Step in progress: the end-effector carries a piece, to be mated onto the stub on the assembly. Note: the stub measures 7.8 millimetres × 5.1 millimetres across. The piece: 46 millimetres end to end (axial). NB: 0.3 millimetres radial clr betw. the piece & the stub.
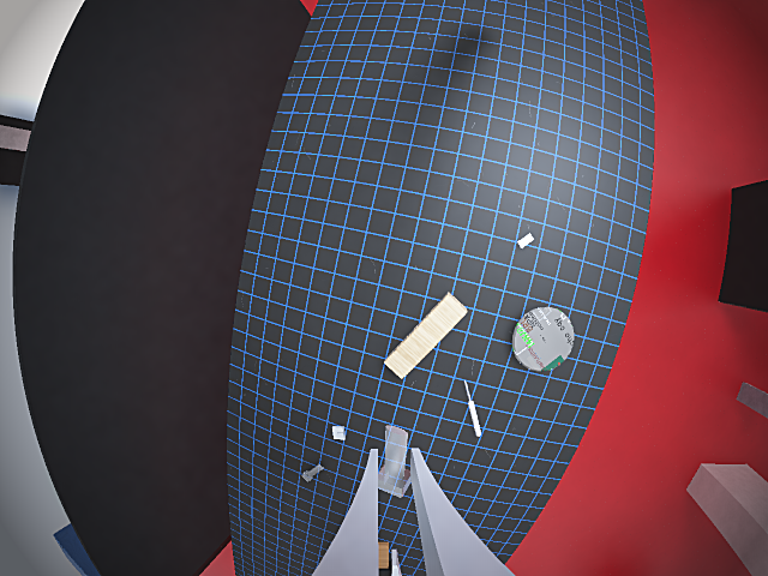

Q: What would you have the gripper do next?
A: Tilt the piece's tail end 11° to the far side, pivoting on its leading end. Turn it 28° counterclockwise, as seen from its tail end. Shift the piece 5.6 mm left and 3.9 mm to the near side. Then push it straight on.
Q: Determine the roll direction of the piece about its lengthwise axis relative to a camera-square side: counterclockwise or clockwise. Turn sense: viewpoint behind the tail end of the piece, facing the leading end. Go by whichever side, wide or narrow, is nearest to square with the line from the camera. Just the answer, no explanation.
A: Clockwise
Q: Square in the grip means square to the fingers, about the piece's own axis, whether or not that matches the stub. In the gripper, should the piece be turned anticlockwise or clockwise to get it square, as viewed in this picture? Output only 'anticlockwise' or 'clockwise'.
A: anticlockwise
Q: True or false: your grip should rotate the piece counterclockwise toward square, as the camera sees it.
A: True
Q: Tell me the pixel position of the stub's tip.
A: [382, 544]
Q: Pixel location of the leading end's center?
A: [393, 484]
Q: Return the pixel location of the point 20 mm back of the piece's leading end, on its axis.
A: [394, 463]
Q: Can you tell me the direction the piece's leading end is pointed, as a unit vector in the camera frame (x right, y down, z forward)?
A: [-0.01, 0.91, 0.41]
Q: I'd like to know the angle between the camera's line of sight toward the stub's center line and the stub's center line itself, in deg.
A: 33°
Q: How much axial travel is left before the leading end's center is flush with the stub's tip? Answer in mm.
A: 54.9 mm
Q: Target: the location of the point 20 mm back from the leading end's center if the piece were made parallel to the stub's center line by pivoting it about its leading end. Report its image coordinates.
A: [394, 457]
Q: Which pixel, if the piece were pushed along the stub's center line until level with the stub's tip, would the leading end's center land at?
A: [391, 539]
